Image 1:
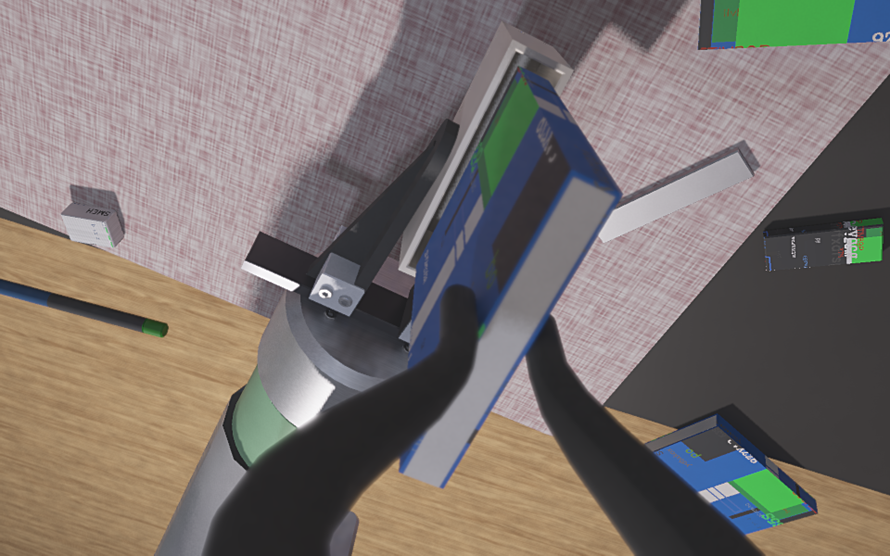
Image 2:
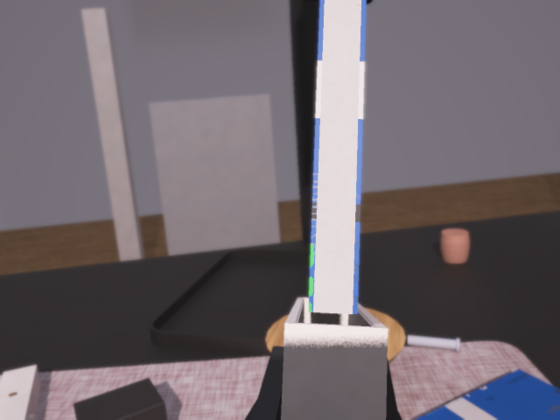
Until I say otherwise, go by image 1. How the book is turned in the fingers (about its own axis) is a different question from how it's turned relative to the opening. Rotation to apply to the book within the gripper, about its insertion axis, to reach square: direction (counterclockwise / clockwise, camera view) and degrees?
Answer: counterclockwise, 6°

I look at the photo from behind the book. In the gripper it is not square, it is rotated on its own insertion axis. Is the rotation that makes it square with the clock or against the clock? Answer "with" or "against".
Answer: against

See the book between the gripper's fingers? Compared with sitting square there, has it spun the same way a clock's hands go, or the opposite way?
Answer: It has spun the same way as a clock's hands, by 6°.

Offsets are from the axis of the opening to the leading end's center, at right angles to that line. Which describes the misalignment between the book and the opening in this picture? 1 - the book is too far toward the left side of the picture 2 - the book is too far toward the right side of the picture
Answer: 1

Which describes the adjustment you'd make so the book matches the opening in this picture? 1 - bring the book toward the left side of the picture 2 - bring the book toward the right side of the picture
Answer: 2

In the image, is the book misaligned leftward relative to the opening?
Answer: Yes
